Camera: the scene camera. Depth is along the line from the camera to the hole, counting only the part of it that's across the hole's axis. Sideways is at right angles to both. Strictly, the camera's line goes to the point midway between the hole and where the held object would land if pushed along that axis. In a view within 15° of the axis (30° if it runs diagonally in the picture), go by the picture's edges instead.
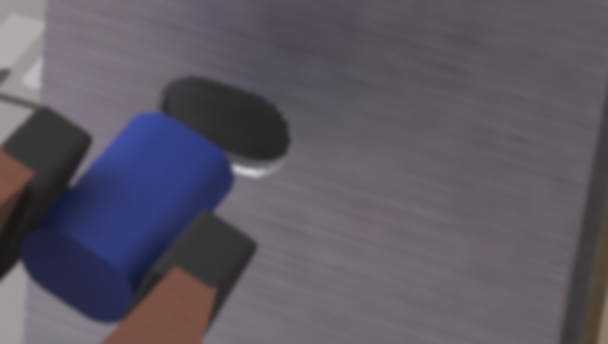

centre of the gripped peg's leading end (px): [179, 157]
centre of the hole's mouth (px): [223, 125]
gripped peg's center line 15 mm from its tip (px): [126, 218]
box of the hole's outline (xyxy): [160, 79, 288, 171]
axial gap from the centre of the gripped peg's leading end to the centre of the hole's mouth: 9.2 mm
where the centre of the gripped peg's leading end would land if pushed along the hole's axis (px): [209, 122]
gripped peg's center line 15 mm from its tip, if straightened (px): [126, 217]

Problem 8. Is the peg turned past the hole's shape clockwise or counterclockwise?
clockwise

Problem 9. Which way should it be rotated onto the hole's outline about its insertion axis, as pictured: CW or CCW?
CCW

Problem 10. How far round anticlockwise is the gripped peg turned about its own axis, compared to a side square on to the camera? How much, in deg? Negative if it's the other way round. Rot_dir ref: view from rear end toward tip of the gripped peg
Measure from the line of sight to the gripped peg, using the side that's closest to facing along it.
9.0
